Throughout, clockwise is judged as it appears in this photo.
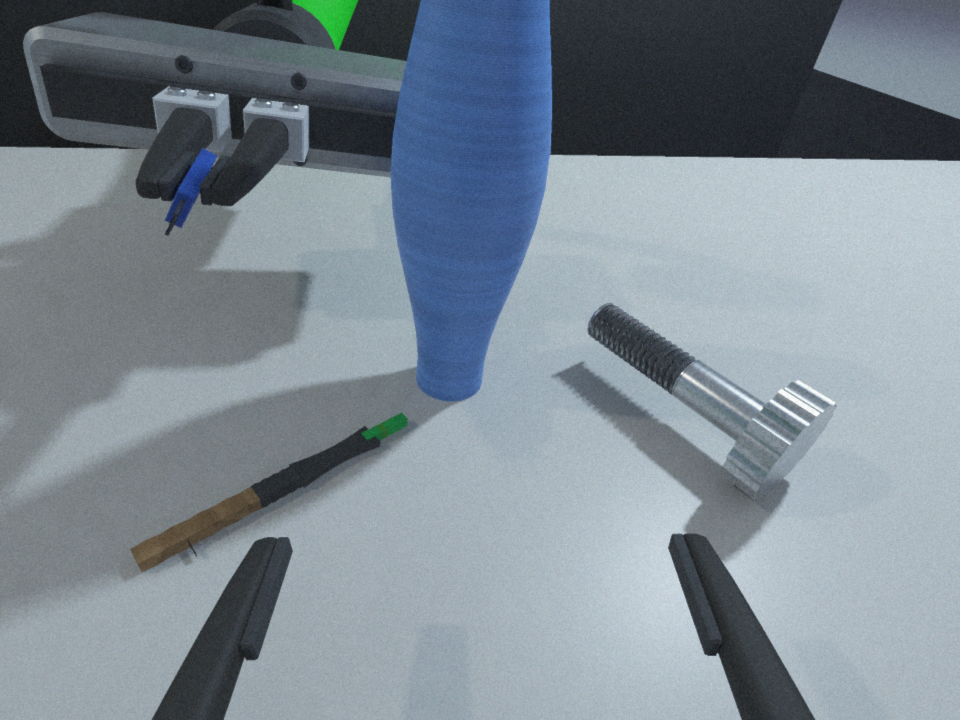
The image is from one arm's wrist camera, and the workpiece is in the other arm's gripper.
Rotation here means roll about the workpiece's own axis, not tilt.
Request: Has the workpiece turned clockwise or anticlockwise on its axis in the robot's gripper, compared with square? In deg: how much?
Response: 26 degrees clockwise
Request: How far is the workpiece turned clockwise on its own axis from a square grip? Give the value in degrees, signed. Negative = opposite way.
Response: +26
